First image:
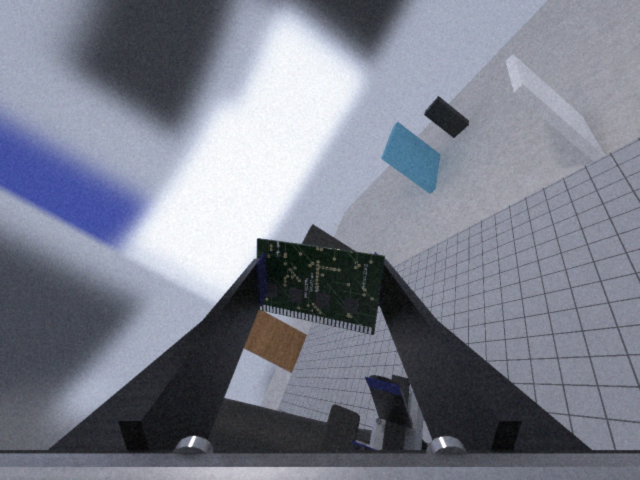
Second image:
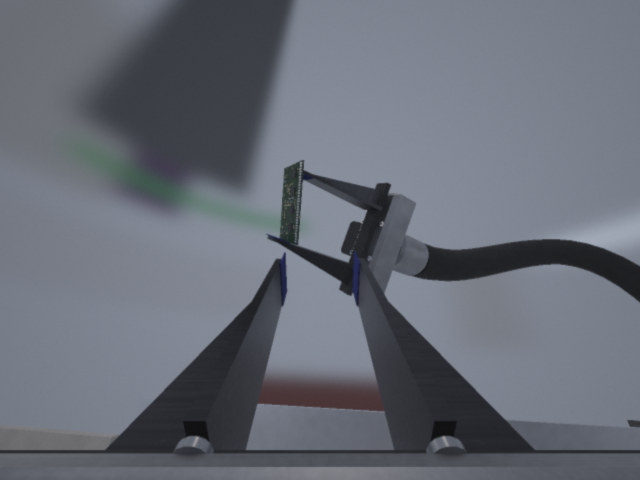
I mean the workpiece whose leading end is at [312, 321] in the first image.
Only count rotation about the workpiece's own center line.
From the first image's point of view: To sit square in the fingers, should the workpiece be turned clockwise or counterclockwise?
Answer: Counterclockwise
